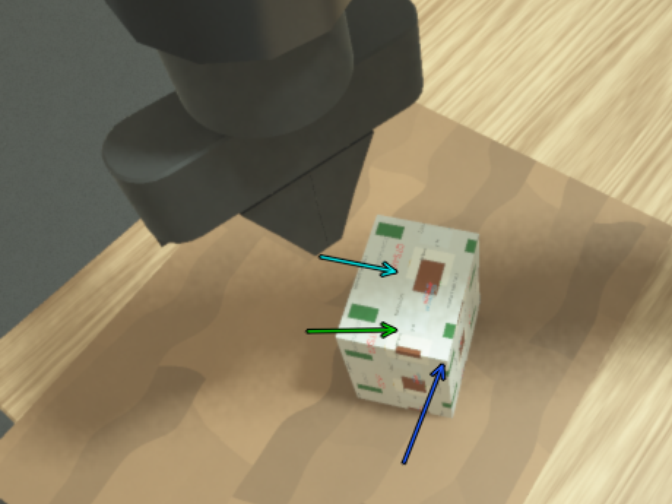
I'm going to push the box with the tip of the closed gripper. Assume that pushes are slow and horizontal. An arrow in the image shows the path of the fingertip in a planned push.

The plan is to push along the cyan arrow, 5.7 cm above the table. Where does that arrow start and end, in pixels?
From (320, 256) to (394, 271)

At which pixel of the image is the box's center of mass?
(415, 319)

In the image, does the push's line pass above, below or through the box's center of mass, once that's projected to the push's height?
Above it

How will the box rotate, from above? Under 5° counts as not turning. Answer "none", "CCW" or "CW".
CW
